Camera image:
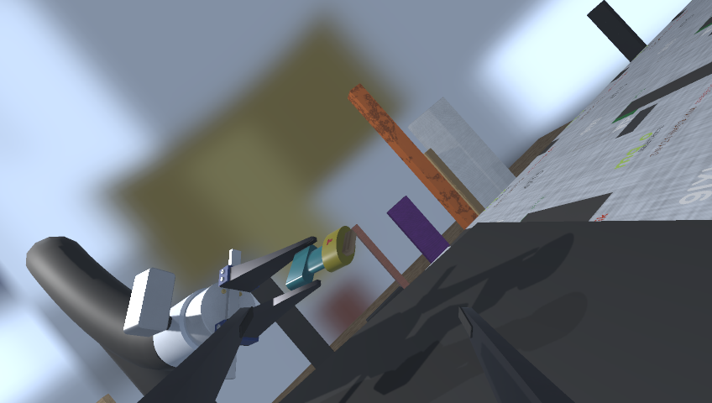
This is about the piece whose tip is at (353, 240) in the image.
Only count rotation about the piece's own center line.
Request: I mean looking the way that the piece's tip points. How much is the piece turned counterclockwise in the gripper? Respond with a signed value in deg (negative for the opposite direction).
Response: 21
